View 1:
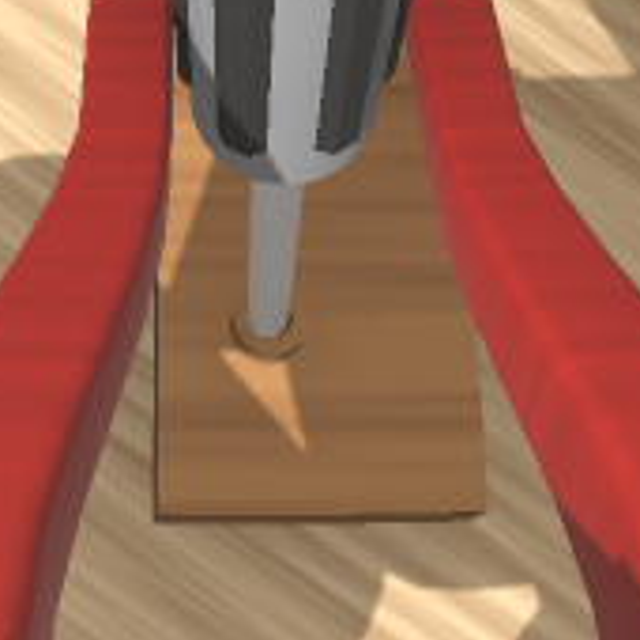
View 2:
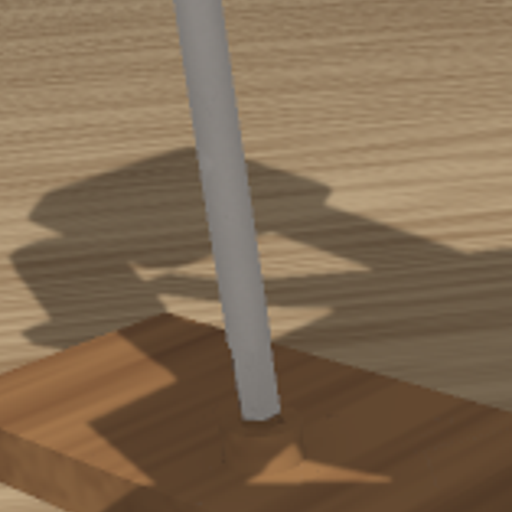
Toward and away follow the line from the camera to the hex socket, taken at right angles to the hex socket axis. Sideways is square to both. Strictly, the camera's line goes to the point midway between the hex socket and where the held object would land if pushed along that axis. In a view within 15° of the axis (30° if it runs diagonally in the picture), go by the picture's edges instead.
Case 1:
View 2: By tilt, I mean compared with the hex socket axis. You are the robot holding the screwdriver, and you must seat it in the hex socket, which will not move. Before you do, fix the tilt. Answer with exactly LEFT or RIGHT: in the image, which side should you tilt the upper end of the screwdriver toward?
RIGHT
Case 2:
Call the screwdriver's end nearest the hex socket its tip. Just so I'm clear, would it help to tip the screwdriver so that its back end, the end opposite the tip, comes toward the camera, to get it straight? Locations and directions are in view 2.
No
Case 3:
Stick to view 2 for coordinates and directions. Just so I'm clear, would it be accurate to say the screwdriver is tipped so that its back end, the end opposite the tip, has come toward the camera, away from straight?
Yes
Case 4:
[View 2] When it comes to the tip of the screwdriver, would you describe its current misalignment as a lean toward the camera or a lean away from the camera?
Away
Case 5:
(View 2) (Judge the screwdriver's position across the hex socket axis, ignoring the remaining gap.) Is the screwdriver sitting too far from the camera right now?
No
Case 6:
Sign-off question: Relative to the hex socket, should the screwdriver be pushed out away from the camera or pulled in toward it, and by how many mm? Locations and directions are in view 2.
Out away from the camera, 1 mm
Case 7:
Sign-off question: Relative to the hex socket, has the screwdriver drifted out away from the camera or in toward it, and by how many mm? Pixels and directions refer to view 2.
In toward the camera, 1 mm
